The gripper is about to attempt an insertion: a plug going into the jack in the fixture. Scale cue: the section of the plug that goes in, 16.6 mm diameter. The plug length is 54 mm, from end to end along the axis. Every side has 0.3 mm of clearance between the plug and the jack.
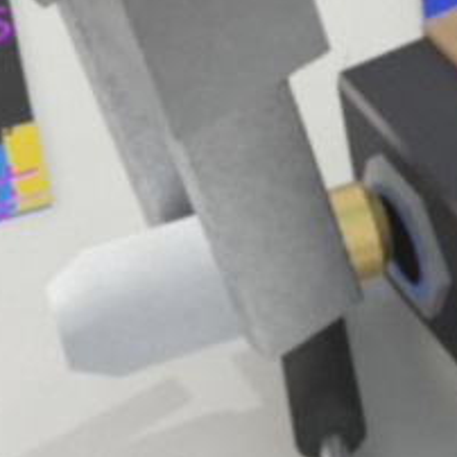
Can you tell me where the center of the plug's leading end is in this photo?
(382, 222)
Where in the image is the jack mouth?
(397, 239)
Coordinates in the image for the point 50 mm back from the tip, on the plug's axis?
(81, 320)
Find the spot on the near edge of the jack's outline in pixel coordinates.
(410, 234)
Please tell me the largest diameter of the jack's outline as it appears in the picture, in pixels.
100 px
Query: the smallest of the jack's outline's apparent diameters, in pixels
28 px
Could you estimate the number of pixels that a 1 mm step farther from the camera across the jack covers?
1.6
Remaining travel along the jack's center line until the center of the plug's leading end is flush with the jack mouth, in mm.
2.3 mm
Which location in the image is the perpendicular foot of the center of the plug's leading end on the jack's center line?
(385, 245)
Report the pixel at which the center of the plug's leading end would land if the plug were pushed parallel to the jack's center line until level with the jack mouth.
(394, 216)
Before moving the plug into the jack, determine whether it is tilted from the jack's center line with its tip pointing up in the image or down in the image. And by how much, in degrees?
Down, 7°
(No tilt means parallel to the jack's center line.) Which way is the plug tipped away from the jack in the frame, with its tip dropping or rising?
dropping
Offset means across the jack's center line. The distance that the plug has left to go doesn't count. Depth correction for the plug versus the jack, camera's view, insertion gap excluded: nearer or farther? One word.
farther
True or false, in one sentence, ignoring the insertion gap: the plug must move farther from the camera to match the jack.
True, it must move farther from the camera.
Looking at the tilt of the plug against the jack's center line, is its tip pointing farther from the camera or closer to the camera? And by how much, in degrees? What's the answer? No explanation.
Closer, 8°
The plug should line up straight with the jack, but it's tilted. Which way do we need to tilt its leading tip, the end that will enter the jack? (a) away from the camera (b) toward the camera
a
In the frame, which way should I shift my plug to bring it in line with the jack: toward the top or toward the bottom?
bottom
